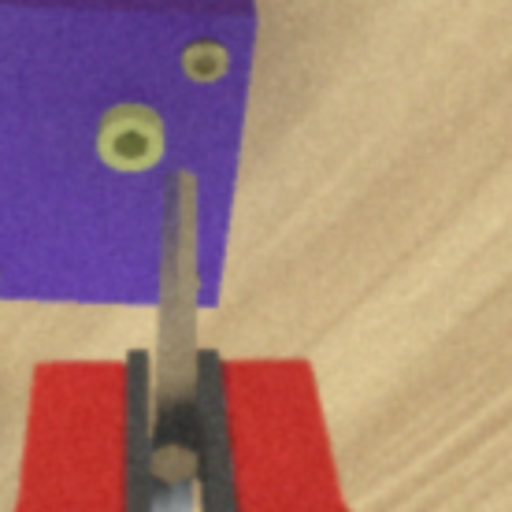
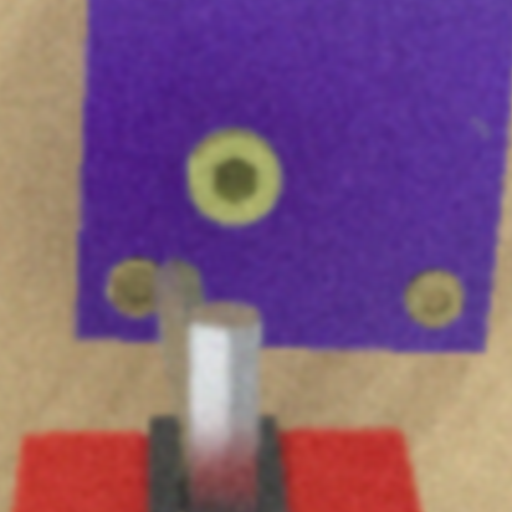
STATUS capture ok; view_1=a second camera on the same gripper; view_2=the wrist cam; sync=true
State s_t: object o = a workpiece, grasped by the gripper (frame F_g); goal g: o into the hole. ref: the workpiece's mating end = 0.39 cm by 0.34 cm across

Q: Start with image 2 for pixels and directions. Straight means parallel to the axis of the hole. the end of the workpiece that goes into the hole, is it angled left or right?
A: left
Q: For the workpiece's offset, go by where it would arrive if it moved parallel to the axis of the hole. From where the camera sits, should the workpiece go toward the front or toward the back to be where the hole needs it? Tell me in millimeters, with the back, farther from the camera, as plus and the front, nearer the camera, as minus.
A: -4.0 mm
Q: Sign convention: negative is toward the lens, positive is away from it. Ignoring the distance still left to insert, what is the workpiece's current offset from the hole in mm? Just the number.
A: 4.0
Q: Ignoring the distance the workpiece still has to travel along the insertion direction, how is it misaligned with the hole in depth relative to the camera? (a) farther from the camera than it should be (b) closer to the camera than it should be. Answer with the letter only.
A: a
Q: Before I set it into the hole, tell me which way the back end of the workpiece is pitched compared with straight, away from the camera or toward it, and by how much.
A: Away from the camera by 4°
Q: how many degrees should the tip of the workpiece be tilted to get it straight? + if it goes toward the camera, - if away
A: -4°
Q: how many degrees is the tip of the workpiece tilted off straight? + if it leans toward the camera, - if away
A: +4°
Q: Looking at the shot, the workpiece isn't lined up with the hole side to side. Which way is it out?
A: Left
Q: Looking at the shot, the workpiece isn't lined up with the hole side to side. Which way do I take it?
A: Right
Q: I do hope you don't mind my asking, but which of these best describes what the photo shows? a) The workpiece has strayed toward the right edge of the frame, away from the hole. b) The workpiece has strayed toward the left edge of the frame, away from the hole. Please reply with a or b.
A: b
